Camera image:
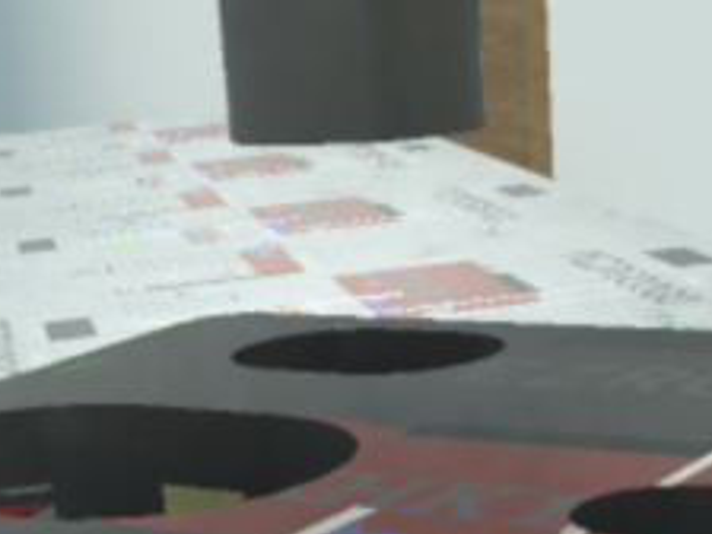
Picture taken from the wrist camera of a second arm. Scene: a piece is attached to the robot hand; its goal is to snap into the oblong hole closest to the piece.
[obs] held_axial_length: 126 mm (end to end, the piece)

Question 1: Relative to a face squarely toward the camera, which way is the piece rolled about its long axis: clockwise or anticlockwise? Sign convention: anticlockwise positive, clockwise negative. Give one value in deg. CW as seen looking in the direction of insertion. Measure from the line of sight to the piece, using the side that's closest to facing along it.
-34.7
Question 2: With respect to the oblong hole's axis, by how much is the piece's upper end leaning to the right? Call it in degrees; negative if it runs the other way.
0.1
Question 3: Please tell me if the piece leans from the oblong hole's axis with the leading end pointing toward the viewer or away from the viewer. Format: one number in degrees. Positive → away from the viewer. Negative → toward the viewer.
-0.1
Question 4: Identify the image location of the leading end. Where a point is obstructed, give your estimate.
[356, 133]
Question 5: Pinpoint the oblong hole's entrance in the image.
[366, 350]
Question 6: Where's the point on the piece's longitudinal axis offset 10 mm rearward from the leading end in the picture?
[350, 48]
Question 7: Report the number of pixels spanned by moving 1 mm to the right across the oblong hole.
7.9
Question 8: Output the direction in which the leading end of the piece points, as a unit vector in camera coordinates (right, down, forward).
[0.09, 0.92, 0.37]
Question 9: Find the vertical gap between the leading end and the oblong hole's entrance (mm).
26.5 mm
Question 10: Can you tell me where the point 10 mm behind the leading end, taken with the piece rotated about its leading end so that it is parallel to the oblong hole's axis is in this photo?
[350, 48]
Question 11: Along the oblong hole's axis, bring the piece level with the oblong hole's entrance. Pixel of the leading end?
[371, 348]
